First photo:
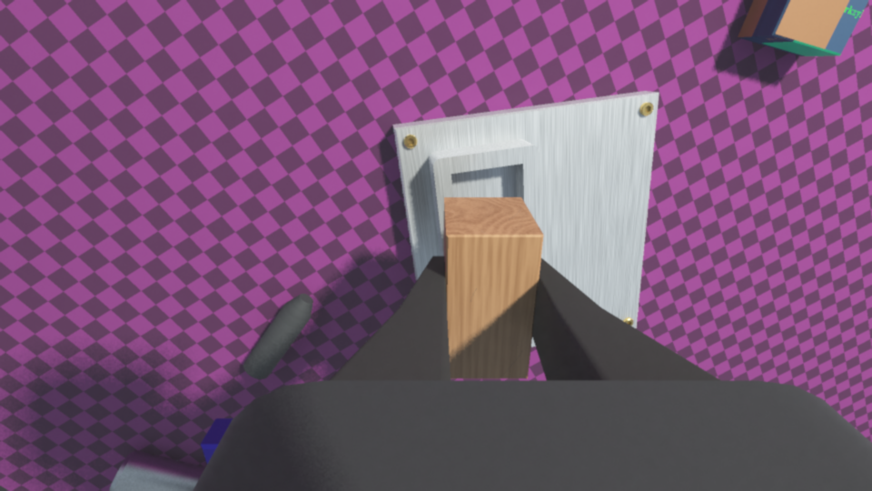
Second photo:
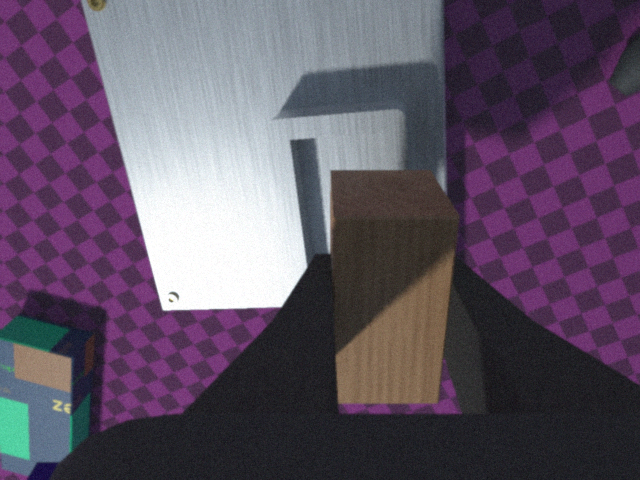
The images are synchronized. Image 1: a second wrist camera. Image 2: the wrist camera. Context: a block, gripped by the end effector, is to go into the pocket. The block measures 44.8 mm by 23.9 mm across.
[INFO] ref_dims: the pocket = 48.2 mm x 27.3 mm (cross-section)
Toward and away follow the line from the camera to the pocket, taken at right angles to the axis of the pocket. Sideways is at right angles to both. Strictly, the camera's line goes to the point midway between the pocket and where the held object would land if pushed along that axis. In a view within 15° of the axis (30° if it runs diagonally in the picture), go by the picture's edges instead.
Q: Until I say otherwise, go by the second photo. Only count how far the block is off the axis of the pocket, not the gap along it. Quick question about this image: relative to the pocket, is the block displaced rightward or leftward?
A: It's displaced rightward.

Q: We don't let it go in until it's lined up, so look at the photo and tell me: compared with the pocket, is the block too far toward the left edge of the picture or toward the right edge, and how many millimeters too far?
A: Toward the right edge, 10.7 mm

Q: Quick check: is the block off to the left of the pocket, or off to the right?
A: It's off to the right.

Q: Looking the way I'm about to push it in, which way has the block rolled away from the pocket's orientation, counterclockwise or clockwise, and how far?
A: Clockwise, 6°.

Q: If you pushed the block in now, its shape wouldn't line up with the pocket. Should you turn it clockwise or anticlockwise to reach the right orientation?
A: Turn it anticlockwise.

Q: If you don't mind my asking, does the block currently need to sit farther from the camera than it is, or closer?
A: farther

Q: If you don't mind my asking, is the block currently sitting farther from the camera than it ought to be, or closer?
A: closer

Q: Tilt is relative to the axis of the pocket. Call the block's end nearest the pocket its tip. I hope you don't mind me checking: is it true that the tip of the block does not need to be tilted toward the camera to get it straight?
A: No

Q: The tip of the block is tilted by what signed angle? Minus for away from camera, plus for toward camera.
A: -2°

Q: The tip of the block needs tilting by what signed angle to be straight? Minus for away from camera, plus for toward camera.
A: +2°

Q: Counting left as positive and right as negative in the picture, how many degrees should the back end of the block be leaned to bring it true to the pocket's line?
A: 7°

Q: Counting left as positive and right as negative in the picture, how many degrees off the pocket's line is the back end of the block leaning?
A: -7°
